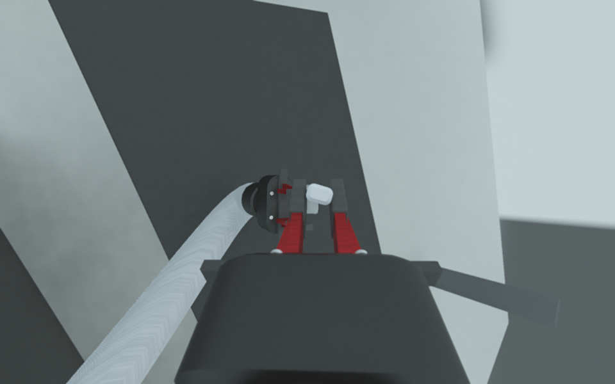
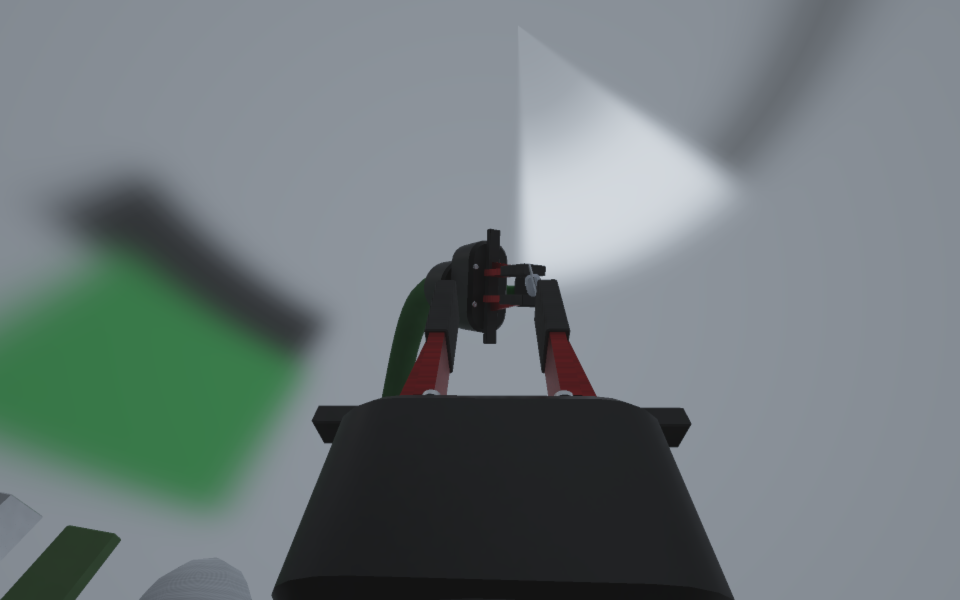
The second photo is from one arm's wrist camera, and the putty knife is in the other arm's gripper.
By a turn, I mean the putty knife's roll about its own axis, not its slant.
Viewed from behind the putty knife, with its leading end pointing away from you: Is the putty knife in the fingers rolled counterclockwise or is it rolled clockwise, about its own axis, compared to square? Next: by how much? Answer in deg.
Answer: 17° clockwise
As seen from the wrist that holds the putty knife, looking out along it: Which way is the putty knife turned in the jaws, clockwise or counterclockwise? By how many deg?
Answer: 17° clockwise
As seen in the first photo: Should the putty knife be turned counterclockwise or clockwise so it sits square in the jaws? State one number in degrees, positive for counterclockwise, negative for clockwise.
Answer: 17
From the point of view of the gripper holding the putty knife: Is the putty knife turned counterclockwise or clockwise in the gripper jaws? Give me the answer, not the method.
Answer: clockwise
